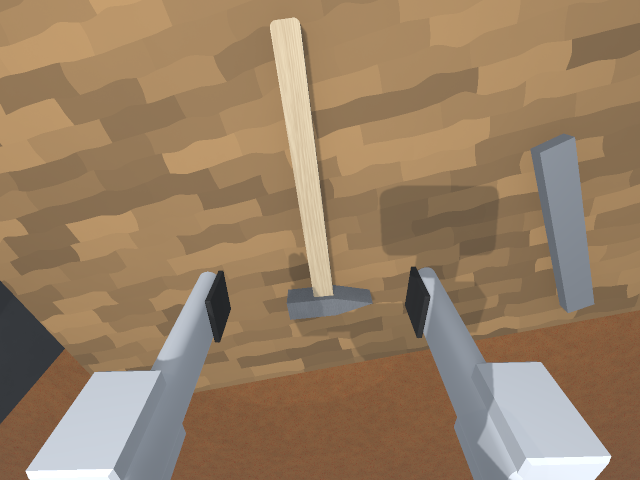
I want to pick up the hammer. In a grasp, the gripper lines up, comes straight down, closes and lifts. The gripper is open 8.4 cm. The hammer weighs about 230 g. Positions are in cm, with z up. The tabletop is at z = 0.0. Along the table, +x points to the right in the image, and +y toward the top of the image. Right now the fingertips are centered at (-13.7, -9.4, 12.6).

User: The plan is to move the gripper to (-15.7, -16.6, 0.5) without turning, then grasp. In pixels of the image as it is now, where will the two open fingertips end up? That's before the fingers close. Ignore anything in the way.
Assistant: (248, 268) and (340, 266)

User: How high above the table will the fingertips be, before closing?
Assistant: 0.5 cm

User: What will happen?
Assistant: It's held firmly, and lifts cleanly.

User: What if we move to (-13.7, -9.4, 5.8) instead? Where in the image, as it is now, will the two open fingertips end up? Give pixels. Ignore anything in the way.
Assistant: (252, 223) and (380, 221)

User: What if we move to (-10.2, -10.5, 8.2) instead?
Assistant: (304, 257) and (442, 254)

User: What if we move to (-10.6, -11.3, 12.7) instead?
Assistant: (295, 320) and (463, 317)

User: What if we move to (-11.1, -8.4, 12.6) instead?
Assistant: (282, 271) and (467, 268)
